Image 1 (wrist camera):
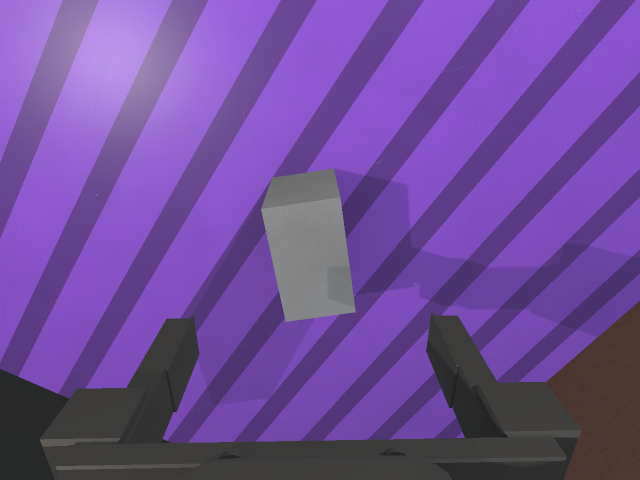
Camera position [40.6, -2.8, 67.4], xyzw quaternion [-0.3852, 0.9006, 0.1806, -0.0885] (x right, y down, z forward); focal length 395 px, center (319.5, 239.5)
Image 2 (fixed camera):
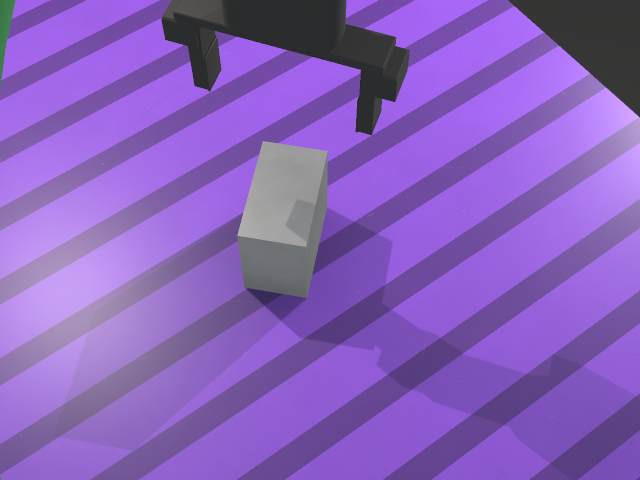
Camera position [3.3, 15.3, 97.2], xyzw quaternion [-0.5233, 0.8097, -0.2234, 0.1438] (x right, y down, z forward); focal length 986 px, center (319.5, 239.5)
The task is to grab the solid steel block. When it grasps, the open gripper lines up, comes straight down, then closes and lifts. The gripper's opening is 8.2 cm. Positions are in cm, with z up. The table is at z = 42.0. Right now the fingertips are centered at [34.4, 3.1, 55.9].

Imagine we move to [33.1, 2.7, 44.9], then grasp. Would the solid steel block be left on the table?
No.
